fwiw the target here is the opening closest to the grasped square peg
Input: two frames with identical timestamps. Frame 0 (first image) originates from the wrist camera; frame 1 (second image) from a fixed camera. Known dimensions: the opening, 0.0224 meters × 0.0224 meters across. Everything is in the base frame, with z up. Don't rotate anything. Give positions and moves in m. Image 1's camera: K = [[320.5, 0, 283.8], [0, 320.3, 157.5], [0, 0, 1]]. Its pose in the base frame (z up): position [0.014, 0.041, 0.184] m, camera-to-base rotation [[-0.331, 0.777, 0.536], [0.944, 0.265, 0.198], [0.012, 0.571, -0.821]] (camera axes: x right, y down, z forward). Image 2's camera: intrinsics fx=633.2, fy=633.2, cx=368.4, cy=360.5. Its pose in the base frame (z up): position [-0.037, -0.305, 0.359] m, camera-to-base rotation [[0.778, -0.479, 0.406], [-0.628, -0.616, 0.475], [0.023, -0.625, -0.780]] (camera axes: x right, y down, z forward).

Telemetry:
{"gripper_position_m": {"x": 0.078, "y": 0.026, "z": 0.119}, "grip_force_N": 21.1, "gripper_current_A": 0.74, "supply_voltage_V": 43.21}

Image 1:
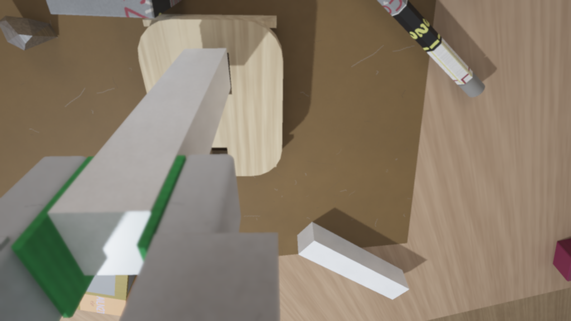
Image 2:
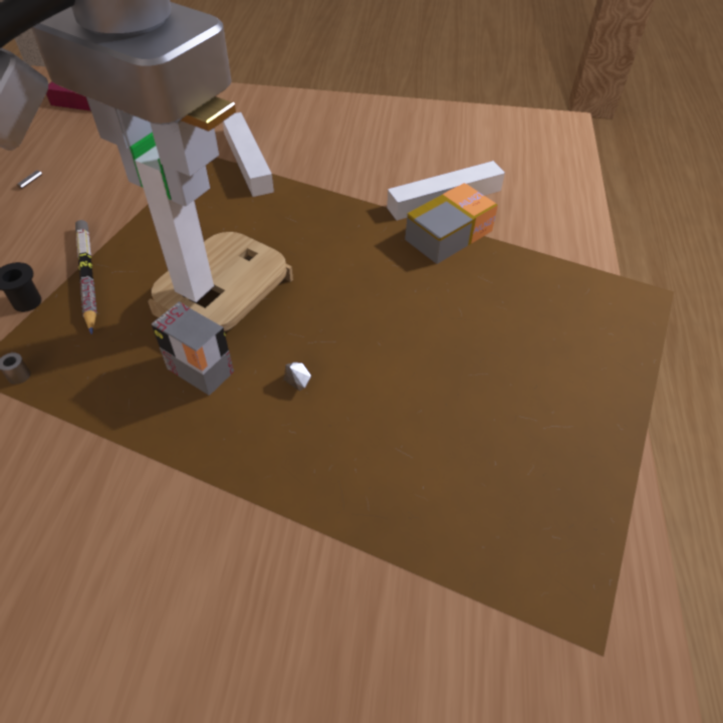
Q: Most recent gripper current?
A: 0.74 A
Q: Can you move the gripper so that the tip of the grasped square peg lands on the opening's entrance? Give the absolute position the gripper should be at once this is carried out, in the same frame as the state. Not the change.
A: {"x": 0.084, "y": 0.026, "z": 0.111}
